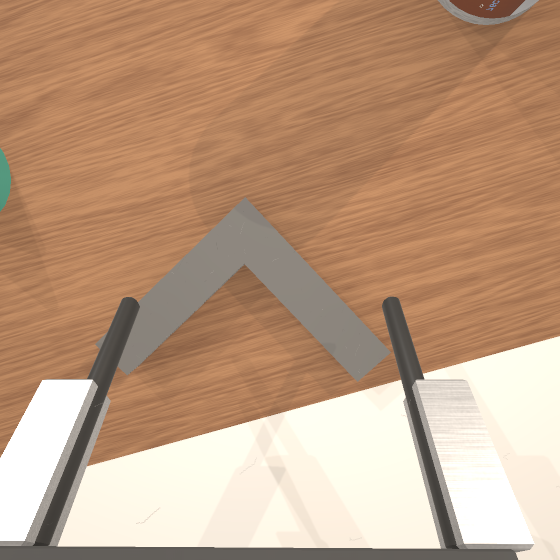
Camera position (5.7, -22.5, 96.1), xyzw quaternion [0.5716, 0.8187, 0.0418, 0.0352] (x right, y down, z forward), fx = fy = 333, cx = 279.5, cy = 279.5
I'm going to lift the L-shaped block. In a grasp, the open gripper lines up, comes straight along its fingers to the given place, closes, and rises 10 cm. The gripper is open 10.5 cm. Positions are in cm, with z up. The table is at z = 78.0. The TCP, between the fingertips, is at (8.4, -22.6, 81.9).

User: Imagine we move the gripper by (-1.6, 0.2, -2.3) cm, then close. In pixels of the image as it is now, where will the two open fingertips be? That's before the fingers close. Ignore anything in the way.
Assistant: (173, 265) and (384, 265)

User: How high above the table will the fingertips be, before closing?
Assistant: 1.6 cm

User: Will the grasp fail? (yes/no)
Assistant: yes
